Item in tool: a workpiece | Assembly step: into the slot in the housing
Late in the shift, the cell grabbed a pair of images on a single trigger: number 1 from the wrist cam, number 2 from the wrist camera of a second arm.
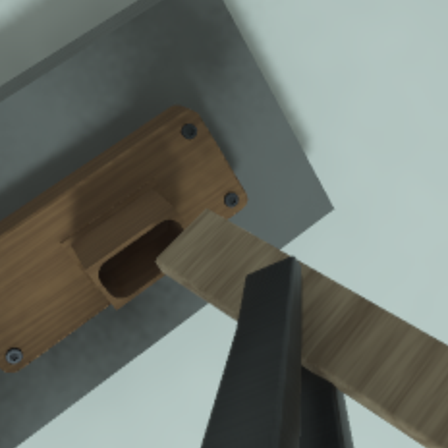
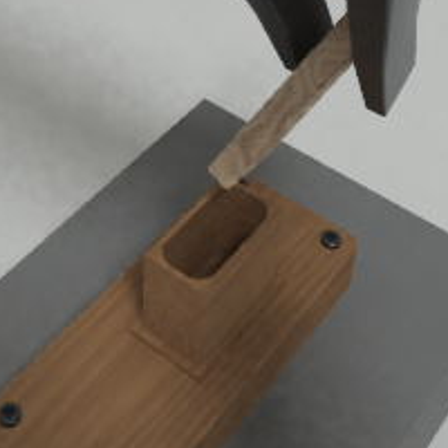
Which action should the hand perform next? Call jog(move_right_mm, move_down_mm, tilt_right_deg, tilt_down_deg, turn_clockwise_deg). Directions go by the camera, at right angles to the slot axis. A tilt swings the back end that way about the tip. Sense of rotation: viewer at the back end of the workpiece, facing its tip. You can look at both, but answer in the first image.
jog(-8.1, 7.4, -24, -13, 1)
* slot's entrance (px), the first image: x=145, y=259
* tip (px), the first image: x=184, y=239
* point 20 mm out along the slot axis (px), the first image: x=166, y=284
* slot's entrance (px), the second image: x=216, y=230
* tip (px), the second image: x=239, y=160
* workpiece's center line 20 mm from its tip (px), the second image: x=292, y=101
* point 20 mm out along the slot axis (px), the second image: x=222, y=160
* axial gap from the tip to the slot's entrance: 10.2 mm
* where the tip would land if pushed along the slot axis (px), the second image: x=236, y=194
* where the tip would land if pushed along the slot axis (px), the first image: x=173, y=228
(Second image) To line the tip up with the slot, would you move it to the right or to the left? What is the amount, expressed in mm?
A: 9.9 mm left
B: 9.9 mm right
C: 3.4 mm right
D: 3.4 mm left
D
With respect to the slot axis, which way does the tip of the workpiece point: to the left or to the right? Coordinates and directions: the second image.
left
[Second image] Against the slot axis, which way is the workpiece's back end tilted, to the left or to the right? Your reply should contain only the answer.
right
